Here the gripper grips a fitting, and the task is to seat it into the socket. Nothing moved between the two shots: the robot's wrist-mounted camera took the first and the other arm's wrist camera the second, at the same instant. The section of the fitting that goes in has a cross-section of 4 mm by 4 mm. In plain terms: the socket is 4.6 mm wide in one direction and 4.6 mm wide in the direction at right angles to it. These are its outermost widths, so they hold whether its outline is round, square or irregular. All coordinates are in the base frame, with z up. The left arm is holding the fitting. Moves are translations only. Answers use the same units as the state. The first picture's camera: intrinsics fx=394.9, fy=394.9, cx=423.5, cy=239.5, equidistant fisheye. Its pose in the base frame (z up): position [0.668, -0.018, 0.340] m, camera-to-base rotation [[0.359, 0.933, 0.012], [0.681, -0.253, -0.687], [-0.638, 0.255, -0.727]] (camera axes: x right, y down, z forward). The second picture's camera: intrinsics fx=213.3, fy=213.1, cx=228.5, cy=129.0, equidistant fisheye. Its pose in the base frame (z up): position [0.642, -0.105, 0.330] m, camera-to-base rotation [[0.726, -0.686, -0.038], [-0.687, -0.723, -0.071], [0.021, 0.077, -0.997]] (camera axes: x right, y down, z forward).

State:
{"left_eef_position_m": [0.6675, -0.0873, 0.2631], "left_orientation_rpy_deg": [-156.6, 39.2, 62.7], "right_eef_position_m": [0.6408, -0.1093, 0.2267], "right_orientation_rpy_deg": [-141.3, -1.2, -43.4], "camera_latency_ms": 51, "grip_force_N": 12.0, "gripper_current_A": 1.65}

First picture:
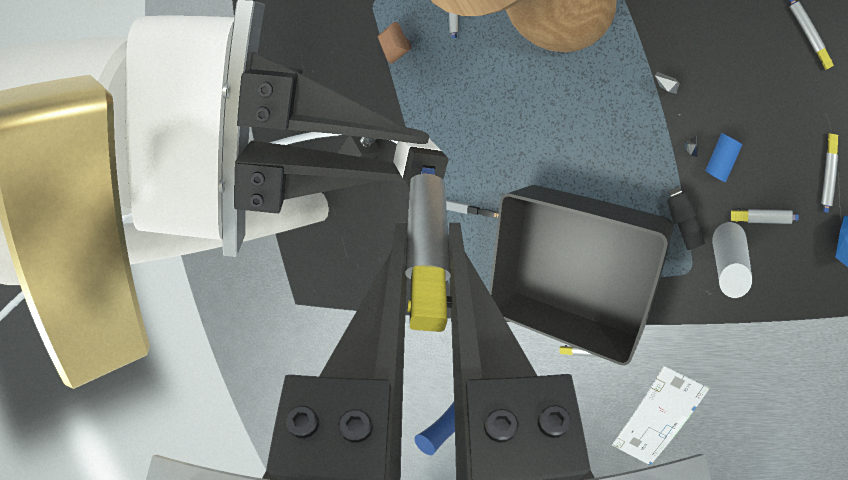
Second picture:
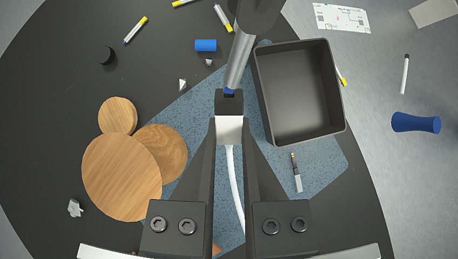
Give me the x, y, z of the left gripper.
[0.6675, -0.0873, 0.2631]
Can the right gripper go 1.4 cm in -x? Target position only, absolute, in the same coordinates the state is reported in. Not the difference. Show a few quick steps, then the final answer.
Now at [0.6408, -0.1093, 0.2267]
Move by [-0.0140, 0.0000, 0.0000]
x: 0.6408 - 0.0140 = 0.6268
y: -0.1093 + 0.0000 = -0.1093
z: 0.2267 + 0.0000 = 0.2267
Answer: [0.6268, -0.1093, 0.2267]
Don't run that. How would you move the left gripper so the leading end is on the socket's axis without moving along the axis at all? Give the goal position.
[0.6683, -0.0873, 0.2623]
